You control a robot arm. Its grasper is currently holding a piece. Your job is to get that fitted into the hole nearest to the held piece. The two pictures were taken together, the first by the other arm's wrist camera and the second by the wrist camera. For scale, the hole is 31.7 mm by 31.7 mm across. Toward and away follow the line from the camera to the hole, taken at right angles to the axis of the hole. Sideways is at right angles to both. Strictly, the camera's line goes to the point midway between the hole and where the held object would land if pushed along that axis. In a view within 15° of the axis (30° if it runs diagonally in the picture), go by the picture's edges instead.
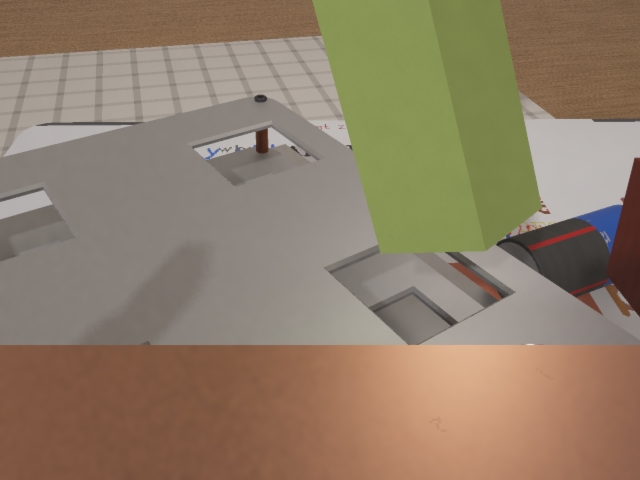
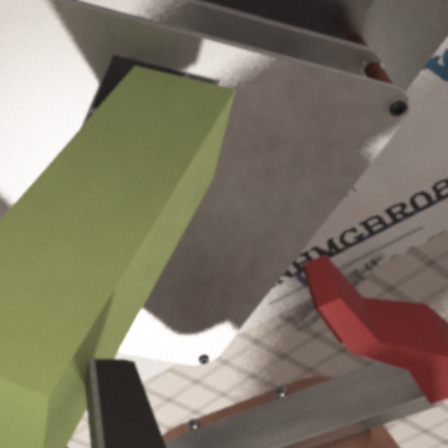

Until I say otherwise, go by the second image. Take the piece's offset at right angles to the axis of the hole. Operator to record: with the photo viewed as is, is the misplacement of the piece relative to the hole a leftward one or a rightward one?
Rightward
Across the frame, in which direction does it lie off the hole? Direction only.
right
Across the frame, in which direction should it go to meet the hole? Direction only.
left
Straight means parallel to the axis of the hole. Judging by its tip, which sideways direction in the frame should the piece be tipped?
Left
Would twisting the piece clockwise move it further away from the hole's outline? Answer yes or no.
No
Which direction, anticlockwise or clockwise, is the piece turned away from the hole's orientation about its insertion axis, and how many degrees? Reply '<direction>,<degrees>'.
anticlockwise,15
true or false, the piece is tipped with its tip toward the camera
false
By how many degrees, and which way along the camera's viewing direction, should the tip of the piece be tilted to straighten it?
16° toward the camera
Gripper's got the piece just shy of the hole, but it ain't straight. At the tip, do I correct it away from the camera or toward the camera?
Toward
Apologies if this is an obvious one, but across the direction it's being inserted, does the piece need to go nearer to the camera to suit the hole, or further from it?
further
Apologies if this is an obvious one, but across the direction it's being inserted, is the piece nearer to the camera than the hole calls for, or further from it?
nearer
